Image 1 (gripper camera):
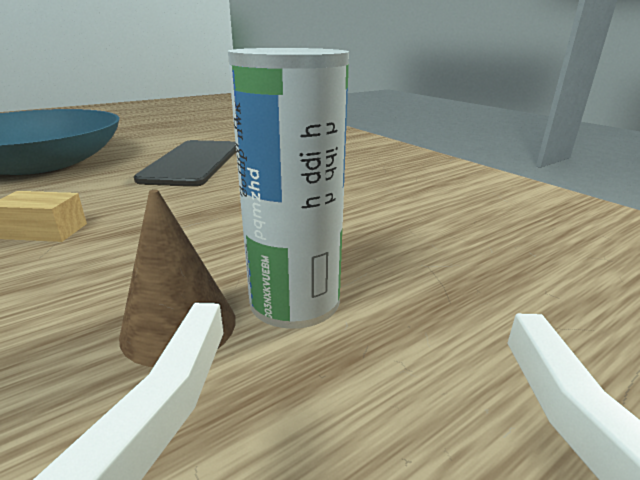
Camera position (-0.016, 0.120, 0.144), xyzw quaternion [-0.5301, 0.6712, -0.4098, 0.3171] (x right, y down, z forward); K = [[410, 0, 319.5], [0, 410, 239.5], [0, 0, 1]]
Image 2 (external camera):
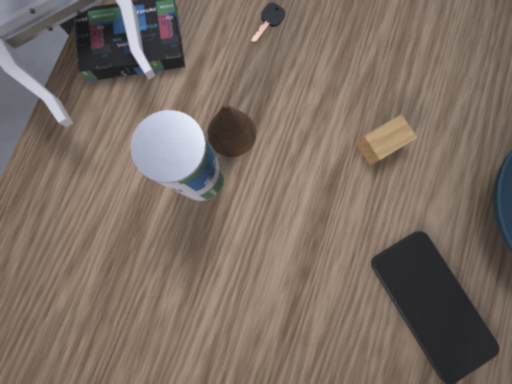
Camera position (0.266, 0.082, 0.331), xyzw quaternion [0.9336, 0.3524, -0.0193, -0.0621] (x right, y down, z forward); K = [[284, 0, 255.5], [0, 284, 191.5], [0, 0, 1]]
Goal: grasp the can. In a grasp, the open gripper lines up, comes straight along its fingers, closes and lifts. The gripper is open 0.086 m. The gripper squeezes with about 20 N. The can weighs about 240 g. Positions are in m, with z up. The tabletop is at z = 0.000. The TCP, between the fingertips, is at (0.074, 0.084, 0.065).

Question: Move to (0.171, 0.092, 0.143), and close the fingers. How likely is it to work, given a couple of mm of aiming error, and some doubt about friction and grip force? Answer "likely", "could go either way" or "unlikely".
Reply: unlikely

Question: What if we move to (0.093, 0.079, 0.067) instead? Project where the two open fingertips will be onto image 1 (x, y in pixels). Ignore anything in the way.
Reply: (232, 280) and (488, 288)

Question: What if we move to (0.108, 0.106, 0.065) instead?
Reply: (155, 271) and (395, 278)

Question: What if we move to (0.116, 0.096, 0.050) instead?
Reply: (191, 289) and (408, 296)

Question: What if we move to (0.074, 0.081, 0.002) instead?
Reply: (245, 452) and (478, 463)
